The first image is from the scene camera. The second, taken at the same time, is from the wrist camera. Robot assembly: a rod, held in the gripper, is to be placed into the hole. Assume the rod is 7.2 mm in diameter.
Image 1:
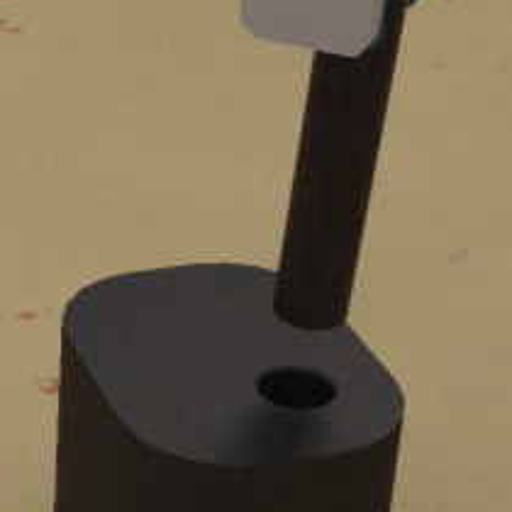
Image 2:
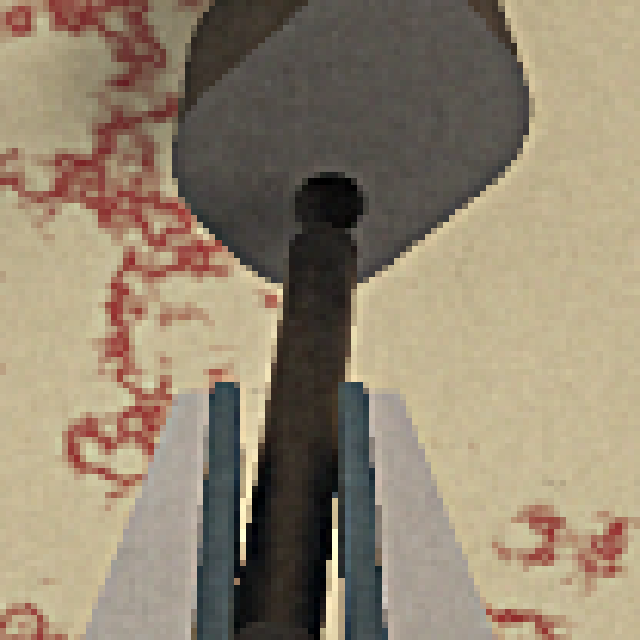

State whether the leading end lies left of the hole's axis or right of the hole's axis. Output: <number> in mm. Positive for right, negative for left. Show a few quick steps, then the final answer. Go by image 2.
Leading end at (323, 254), hole at (329, 206)
Gap along the axis ≈ 9.5 mm
Pushed straight in, it lands at (322, 212)
Its miss has a component of 7.2 px left
Scale that way ≈ 9.23 px/mm
Offset = 7.2 / 9.23 = 0.8 mm
Answer: -0.8
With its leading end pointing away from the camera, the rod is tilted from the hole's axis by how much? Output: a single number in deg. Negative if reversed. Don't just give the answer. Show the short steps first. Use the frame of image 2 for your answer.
If it were straight, the rod would be seen about 29° from end-on
It's seen about 33° from end-on
Its rear end leans 33 - 29 = 4° away from the camera, so its leading end points towards the camera
Answer: -4
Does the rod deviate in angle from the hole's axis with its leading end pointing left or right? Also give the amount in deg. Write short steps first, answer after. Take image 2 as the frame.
Leading end at (323, 254)
50 mm back along its center line: (282, 597)
If it were straight, that would be at (335, 561)
The difference has a component of 55.0 px left
At about 12.7 px/mm, that's 55.0 / 12.7 = 4.3 mm
Its rear end leans asin(4.3 / 50) = 5° that way, so its leading end points right
Answer: 5° right
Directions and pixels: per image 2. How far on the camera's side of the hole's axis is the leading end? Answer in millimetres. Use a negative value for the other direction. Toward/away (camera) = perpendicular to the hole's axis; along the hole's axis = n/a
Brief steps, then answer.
Image 2: leading end at (323, 254), hole at (329, 206)
Image 1: leading end at (310, 308), hole at (296, 386)
Let g be the gap along the axis, d the offset away from image 2's camera, and s the offset to the right in image 2
s ≈ -0.8 mm
In image 2 it looks 4.9 mm out along the axis: 0.45 g + 0.89 d = 4.9
In image 1 it looks 7.6 mm out along the axis: 0.85 g - 0.12 d + 0.51 s = 7.6
Solving: g = 9.5 mm, d = 0.7 mm
Answer: -0.7
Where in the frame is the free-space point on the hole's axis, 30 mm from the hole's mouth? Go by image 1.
(326, 108)
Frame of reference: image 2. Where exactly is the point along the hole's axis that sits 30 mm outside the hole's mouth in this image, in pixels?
(335, 353)
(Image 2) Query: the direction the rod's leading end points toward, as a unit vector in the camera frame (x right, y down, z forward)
[0.08, -0.56, 0.82]
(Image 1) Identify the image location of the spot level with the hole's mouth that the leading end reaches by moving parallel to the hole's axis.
(300, 392)
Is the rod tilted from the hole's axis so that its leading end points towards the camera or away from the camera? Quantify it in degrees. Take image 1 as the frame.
6° away
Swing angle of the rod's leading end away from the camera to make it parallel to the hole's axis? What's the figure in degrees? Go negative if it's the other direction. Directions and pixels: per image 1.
-6
